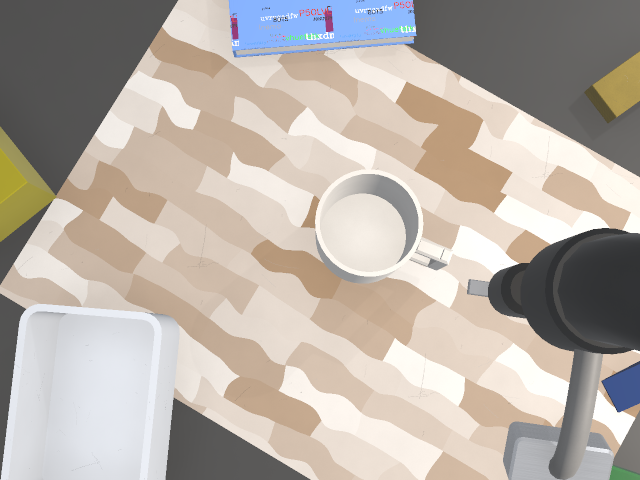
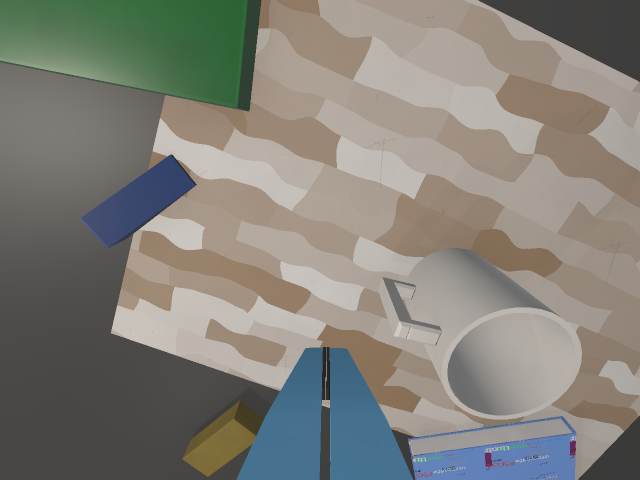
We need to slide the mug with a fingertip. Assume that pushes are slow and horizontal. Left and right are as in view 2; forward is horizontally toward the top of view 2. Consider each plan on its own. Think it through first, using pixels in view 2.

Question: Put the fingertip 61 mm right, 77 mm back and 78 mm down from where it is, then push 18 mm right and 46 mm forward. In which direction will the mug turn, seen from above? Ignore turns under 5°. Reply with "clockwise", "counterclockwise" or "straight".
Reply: Center of mass: [462, 314]
Path: [409, 372] to [442, 318]
Looking along the push, its line passes 29 mm left of the center of mass.
Pushing on the left turns it clockwise.
Answer: clockwise

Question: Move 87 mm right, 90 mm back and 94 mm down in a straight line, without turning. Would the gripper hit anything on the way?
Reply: Path of the gripper's tip: [326, 352] to [437, 372]
Height above the table: 147 mm to 53 mm
After 107 mm, a finger hits the mug at [443, 382].
Answer: Yes

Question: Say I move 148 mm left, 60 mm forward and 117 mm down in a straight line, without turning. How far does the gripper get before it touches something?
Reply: Path of the gripper's tip: [326, 352] to [123, 174]
Height above the table: 147 mm to 30 mm
Nothing is in the way.
Answer: All the way
